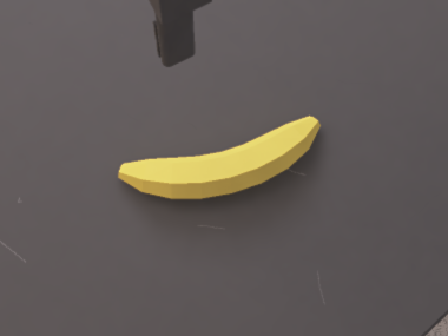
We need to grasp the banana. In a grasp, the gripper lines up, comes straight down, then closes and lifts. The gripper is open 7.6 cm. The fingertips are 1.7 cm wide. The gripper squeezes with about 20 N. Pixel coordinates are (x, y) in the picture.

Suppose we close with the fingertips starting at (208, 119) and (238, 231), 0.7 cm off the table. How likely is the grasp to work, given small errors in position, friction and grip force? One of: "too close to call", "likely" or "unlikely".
likely
